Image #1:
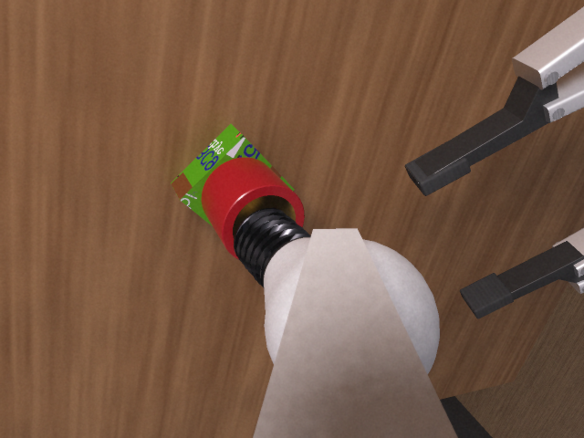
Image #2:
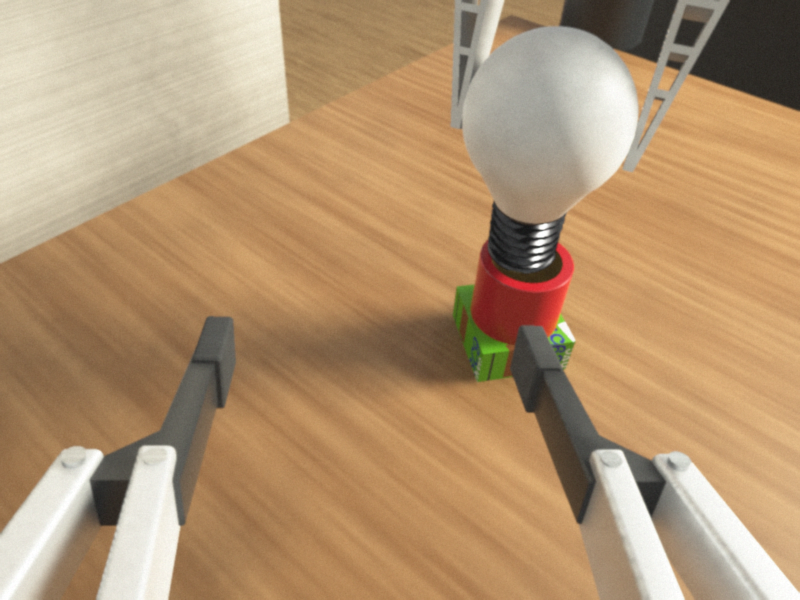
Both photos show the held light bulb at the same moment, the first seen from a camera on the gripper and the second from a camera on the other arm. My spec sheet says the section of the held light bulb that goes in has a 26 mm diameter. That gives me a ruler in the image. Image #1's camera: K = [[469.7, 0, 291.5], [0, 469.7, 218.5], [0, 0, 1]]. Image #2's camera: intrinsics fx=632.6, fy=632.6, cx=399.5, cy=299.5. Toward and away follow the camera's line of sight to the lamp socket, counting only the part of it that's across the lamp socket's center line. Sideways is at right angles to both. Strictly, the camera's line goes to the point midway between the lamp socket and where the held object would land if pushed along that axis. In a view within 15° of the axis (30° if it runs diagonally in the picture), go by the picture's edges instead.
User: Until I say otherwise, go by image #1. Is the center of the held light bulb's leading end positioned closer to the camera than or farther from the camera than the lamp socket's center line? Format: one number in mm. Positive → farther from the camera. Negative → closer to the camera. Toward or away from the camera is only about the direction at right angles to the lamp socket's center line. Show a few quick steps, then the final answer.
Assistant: Image #1: leading end at [261, 236], lamp socket at [265, 226]
Image #2: leading end at [520, 249], lamp socket at [526, 258]
Let g be the gap along the axis, d the offset away from image #1's camera, and s the offset to the right in image #1
s ≈ -3.4 mm
In image #1 it looks 2.3 mm out along the axis: 0.61 g + 0.79 d + 0.01 s = 2.3
In image #2 it looks 2.7 mm out along the axis: 0.77 g - 0.22 d - 0.6 s = 2.7
Solving: g = 1.4 mm, d = 1.9 mm
Final answer: 1.9

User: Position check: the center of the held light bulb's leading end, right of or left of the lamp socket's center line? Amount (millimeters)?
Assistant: left, 3.4 mm
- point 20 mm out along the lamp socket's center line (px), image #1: [285, 252]
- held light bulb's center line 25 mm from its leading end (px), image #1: [294, 269]
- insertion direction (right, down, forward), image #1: [-0.42, -0.47, 0.78]
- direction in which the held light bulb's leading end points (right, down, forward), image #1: [-0.52, -0.44, 0.74]
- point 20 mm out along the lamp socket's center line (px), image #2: [537, 215]
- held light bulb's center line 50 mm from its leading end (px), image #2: [543, 138]
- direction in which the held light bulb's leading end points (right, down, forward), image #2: [0.00, 0.63, 0.77]
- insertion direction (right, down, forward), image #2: [-0.04, 0.71, 0.71]
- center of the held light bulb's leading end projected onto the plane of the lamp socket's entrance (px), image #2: [520, 252]
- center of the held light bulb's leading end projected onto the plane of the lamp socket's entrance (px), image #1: [260, 234]
